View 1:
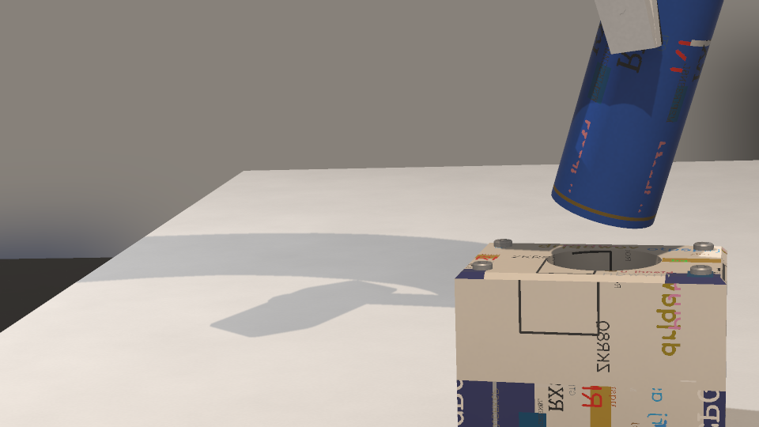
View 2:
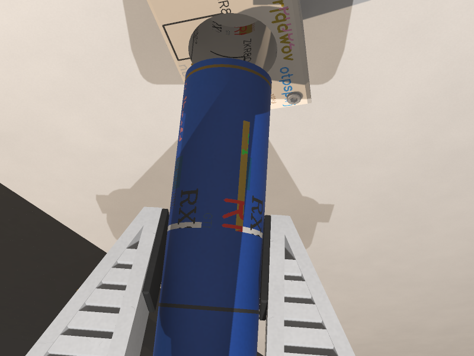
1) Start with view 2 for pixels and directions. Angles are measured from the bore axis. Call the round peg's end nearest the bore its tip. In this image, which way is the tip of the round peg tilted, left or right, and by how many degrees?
Right, 3 degrees

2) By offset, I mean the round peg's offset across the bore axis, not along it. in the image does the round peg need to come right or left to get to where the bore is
right

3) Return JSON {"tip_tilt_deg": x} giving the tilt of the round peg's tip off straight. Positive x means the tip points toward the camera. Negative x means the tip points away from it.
{"tip_tilt_deg": 18}

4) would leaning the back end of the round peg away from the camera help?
no
